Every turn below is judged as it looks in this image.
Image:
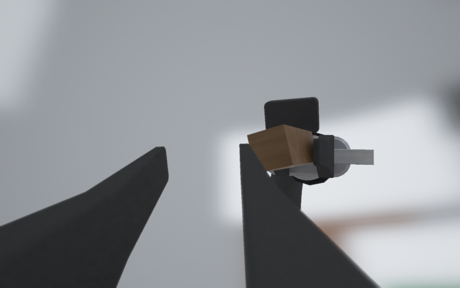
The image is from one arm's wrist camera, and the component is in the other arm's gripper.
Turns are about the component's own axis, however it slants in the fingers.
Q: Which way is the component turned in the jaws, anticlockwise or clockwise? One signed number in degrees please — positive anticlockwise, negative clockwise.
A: 14.3

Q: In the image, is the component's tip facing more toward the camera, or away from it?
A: toward

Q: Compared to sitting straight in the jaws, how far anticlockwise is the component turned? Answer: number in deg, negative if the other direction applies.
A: 14.3
